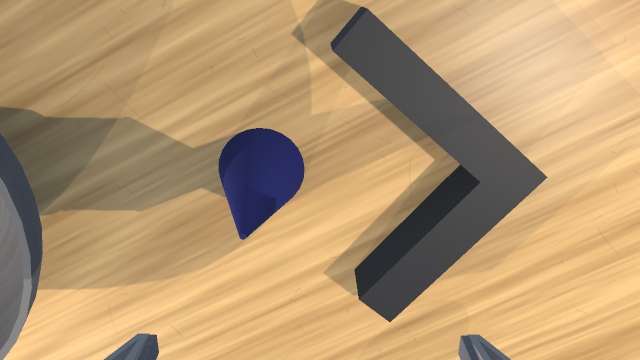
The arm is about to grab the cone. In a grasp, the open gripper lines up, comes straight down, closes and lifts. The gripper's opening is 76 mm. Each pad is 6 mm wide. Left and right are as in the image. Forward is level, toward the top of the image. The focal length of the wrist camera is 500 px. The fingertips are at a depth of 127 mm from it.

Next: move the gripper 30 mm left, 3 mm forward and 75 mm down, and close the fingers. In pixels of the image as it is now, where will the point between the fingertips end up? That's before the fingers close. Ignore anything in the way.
(234, 208)

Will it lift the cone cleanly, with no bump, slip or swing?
Yes.

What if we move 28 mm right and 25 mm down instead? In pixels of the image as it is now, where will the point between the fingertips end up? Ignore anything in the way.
(404, 286)

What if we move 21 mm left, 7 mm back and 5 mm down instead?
(232, 353)
